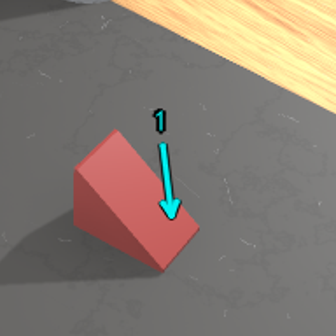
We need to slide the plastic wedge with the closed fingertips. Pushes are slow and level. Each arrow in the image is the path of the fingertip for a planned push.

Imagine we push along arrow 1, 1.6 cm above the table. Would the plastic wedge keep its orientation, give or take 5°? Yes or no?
No
